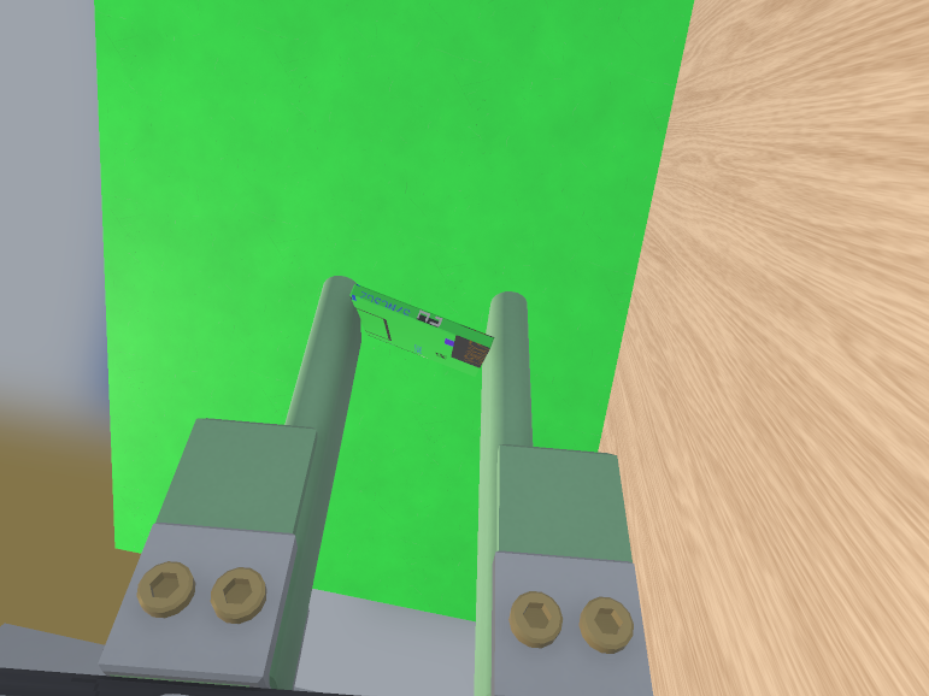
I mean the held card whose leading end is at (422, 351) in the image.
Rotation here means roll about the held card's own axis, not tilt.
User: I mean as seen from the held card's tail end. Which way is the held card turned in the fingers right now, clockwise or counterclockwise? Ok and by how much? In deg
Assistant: Clockwise, 16°
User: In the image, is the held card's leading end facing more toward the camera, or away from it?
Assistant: Away
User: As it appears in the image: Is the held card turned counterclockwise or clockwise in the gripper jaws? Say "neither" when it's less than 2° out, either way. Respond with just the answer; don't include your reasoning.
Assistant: Clockwise
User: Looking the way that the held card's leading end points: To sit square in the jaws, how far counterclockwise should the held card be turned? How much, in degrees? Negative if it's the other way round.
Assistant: 16
